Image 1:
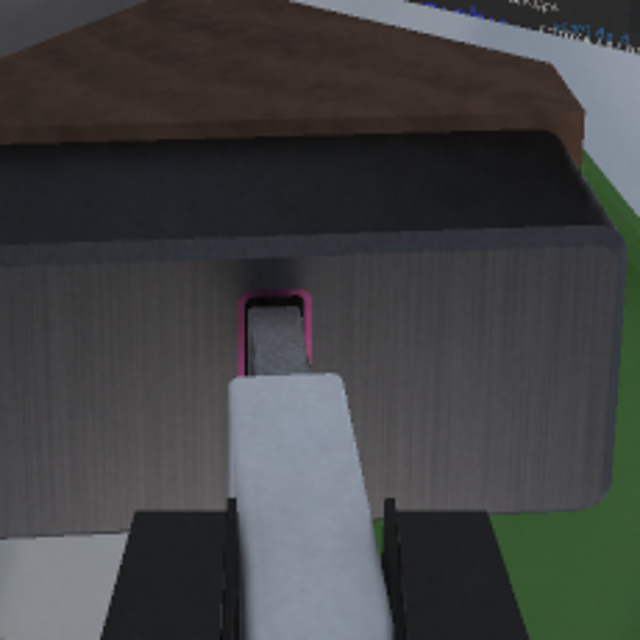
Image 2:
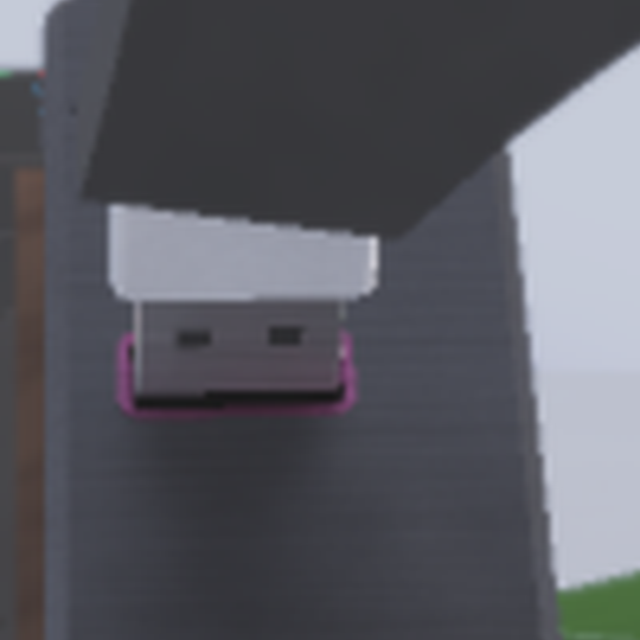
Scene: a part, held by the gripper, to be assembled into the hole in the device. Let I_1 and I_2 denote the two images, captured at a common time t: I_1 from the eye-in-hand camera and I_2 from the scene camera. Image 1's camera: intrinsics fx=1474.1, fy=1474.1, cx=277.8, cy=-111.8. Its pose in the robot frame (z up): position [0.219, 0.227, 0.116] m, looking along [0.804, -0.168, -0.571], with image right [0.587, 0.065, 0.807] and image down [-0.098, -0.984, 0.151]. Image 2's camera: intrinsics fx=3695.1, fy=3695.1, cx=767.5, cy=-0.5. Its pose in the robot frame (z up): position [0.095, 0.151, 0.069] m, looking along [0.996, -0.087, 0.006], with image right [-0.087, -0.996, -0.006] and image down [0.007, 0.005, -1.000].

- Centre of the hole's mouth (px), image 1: (274, 360)
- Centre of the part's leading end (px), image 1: (273, 367)
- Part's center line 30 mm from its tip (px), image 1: (306, 616)
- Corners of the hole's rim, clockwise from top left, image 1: (245, 297), (304, 294), (303, 422), (245, 424)
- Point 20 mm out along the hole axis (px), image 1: (294, 508)
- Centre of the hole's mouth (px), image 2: (237, 372)
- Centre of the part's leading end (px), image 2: (235, 362)
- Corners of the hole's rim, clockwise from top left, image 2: (129, 339), (340, 335), (345, 405), (130, 410)
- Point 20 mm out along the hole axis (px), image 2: (248, 164)
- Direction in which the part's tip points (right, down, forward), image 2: [-0.14, 0.66, 0.74]
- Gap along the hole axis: 1.3 mm
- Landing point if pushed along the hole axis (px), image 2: (234, 375)
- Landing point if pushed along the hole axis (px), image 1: (272, 358)

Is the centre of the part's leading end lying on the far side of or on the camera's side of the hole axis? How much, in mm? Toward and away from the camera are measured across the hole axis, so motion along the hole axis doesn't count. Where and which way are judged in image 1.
Camera's side, 0.2 mm
